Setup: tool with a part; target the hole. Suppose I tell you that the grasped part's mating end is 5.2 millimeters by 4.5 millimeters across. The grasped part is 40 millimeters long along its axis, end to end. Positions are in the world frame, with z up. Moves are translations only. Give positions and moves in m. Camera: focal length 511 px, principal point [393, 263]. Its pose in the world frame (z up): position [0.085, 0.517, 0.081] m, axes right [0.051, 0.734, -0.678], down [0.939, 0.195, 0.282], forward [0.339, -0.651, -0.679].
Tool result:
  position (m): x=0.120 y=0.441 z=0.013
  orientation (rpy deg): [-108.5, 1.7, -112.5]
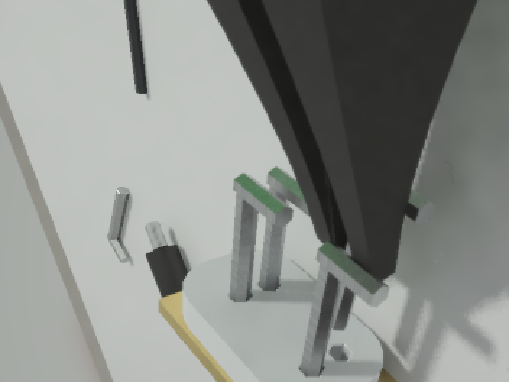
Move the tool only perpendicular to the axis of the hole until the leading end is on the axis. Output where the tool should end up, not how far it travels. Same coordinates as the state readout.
x=0.121 y=0.443 z=0.011
